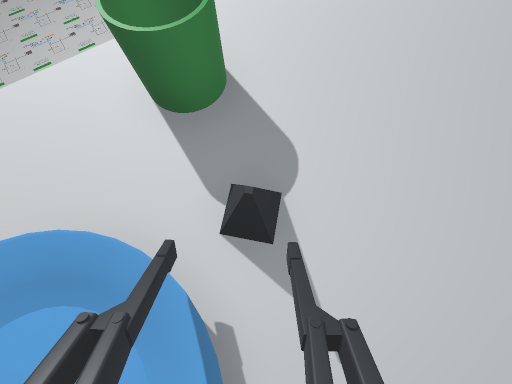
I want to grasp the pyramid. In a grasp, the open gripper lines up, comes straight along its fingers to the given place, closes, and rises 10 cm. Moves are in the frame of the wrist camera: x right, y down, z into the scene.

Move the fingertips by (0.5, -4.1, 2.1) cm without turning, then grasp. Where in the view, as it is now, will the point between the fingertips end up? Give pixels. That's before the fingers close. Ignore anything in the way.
(241, 187)

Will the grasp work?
Yes.
